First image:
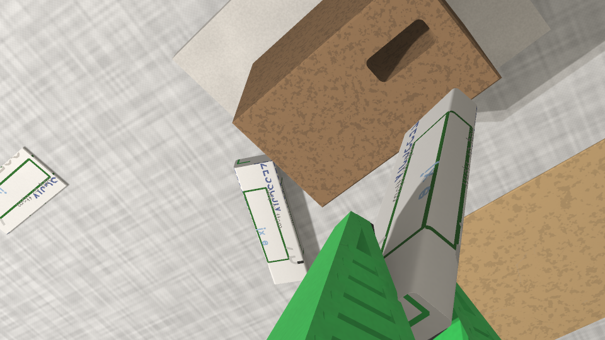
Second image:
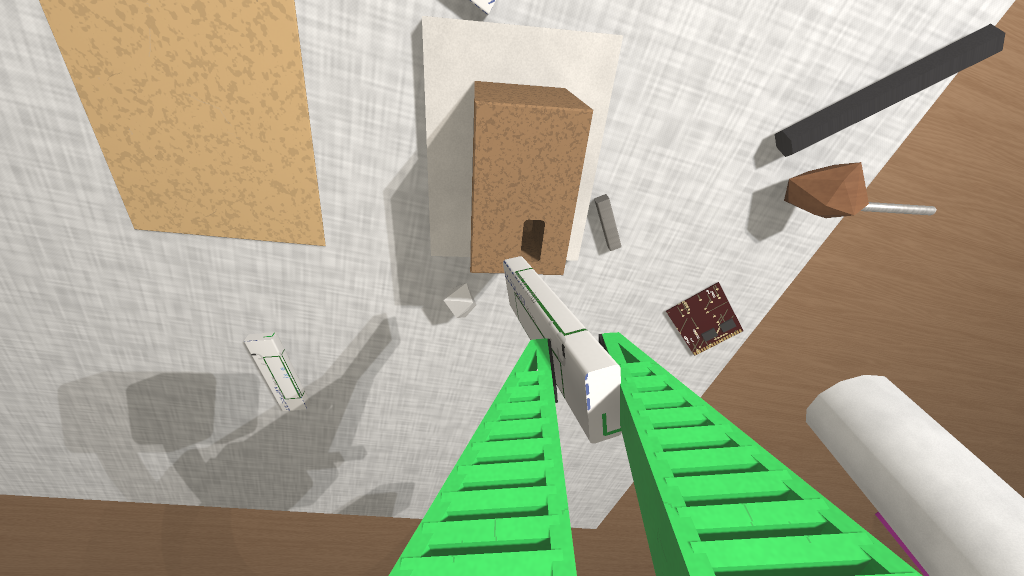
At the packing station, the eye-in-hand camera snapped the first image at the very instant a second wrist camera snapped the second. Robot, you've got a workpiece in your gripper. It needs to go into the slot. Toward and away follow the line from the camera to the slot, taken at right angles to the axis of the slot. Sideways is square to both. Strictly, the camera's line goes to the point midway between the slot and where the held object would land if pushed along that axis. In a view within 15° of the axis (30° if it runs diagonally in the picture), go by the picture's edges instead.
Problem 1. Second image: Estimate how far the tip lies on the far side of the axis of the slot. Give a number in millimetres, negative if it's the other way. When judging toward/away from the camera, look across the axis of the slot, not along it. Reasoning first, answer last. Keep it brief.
The second image: tip at [516, 281], slot at [532, 241]
The first image: tip at [439, 121], slot at [401, 51]
Let g be the gap along the axis, d the offset away from the second image's camera, and s the offset to the right in the second image
s ≈ -9.3 mm
In the second image it looks 12.6 mm out along the axis: 0.48 g + 0.88 d + 0.05 s = 12.6
In the first image it looks 19.2 mm out along the axis: 0.34 g - 0.56 d - 0.76 s = 19.2
Solving: g = 31.7 mm, d = -2.4 mm
So: -2.4
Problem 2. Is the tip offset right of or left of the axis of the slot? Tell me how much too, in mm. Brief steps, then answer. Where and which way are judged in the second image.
Tip at [516, 281], slot at [532, 241]
Gap along the axis ≈ 31.7 mm
Pushed straight in, it lands at [509, 241]
Its miss has a component of 21.7 px left
Scale that way ≈ 2.33 px/mm
Offset = 21.7 / 2.33 = 9.3 mm
So: 9.3 mm left
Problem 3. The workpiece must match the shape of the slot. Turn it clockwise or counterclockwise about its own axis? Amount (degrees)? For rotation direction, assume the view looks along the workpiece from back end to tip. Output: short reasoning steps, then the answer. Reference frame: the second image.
Across its tip, its midline runs from [506, 284] to [526, 279]
Matched to the slot, that would run from [506, 282] to [526, 281]
So it's rolled about 11° counterclockwise
So: 11° clockwise
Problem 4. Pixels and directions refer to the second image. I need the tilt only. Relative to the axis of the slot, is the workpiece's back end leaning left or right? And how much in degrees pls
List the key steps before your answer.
Tip at [516, 281]
50 mm back along its center line: [568, 354]
If it were straight, that would be at [533, 388]
The difference has a component of 41.0 px right
At about 3.96 px/mm, that's 41.0 / 3.96 = 10.4 mm
Its back end leans asin(10.4 / 50) = 12° that way, so its tip points left
So: 12° right
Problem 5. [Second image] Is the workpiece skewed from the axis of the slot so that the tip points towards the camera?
No
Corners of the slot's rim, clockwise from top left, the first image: [363, 62], [420, 16], [439, 40], [383, 84]
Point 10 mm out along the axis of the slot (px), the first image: [404, 63]
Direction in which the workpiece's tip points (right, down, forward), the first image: [0.30, -0.51, 0.81]
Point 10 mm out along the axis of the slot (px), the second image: [535, 253]
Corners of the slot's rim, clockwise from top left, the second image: [524, 219], [545, 220], [539, 262], [519, 261]
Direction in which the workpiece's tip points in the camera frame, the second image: [-0.25, -0.37, 0.89]
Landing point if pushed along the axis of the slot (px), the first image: [421, 74]
